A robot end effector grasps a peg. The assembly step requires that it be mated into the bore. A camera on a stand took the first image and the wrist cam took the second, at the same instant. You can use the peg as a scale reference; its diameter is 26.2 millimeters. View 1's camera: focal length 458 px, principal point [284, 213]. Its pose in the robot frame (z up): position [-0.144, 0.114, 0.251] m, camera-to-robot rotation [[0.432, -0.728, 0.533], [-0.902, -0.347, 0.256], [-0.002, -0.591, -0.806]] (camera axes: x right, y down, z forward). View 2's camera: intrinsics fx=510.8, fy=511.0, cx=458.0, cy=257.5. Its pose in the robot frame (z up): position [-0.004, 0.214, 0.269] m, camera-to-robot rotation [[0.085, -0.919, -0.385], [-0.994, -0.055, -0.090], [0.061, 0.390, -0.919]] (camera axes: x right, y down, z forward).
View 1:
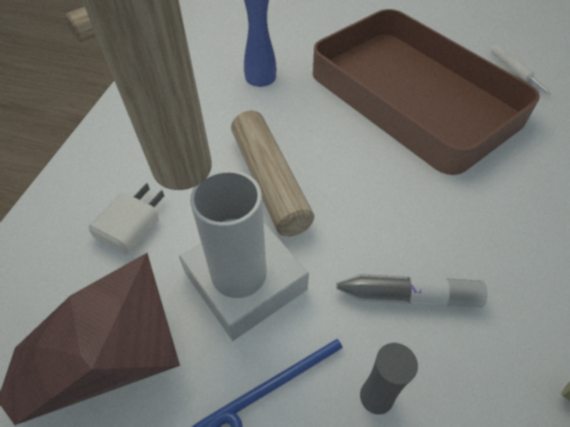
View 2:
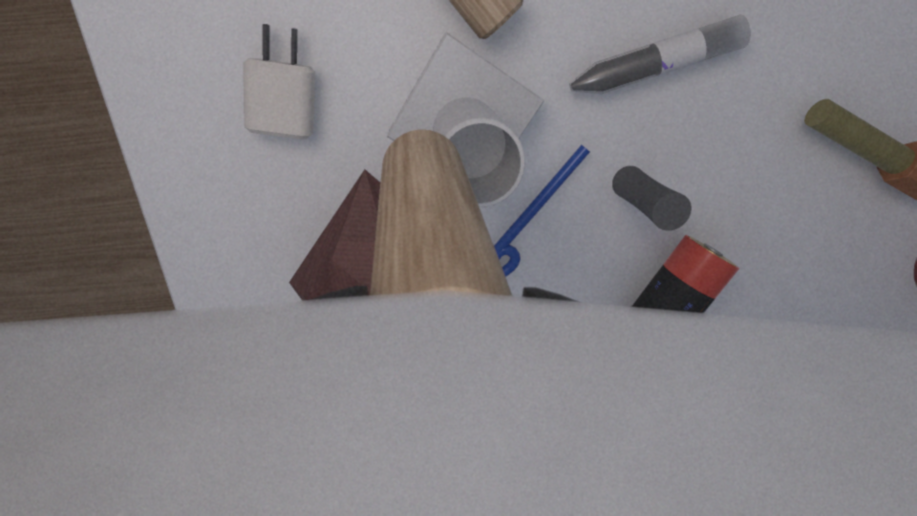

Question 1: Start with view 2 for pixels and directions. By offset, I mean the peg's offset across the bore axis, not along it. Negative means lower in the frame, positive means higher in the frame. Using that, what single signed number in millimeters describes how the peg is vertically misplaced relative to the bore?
+1.3 mm

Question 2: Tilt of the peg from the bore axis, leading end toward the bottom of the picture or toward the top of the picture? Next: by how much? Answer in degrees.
up, 5°

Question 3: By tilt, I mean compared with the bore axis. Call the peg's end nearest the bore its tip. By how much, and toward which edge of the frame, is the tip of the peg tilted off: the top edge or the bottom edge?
5° toward the top edge

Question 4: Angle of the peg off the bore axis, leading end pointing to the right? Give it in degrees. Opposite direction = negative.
-2

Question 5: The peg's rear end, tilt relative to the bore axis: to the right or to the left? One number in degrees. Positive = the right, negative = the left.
2

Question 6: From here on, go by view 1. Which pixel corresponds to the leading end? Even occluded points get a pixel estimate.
[182, 168]

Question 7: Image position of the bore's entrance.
[225, 196]

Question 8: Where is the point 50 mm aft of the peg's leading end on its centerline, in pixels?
[156, 81]

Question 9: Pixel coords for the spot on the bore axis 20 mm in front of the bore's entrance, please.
[220, 165]

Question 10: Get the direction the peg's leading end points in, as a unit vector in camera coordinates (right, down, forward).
[-0.01, 0.52, 0.86]

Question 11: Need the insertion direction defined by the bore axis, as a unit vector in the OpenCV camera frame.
[0.00, 0.59, 0.81]

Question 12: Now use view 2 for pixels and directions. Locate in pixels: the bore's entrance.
[480, 164]

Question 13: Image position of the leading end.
[422, 167]

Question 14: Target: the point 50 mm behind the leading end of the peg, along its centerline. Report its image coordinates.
[430, 230]

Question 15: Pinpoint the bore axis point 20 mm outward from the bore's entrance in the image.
[487, 178]

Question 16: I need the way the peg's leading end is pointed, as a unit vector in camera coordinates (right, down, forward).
[-0.10, -0.46, 0.88]

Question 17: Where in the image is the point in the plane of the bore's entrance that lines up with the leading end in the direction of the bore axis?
[422, 161]

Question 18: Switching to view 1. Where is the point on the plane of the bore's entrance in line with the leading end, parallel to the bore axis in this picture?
[186, 181]

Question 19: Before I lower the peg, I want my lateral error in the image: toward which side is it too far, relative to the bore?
The left.
